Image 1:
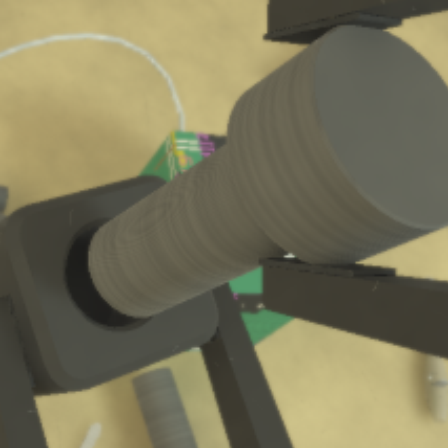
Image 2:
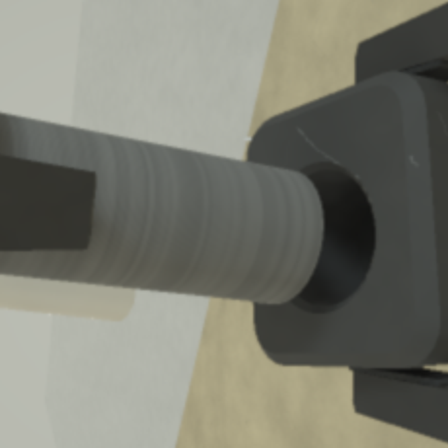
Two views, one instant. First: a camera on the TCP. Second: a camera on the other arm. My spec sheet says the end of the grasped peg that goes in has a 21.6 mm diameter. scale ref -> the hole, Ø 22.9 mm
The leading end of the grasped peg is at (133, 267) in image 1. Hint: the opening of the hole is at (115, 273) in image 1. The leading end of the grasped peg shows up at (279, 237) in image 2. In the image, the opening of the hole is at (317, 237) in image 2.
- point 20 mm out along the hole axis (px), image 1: (162, 256)
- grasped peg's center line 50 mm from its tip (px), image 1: (298, 176)
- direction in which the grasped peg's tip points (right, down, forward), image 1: [-0.47, 0.35, 0.81]
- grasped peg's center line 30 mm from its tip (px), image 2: (109, 211)
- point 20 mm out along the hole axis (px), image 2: (221, 233)
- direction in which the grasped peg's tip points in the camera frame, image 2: [0.89, 0.11, 0.43]
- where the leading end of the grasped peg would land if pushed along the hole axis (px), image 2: (317, 239)
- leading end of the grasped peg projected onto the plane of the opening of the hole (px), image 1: (114, 274)
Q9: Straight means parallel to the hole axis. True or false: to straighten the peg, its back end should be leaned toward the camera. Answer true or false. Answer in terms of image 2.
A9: true
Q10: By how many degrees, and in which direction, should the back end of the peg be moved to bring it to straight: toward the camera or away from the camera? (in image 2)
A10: 6°, toward the camera
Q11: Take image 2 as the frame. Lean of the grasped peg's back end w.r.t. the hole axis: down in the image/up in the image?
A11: up
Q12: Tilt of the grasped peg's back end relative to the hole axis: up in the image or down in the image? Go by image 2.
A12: up
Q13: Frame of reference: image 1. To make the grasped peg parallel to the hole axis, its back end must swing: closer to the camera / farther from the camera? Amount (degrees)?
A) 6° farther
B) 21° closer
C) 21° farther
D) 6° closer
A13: D
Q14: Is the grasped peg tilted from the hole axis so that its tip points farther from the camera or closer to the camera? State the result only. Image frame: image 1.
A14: closer
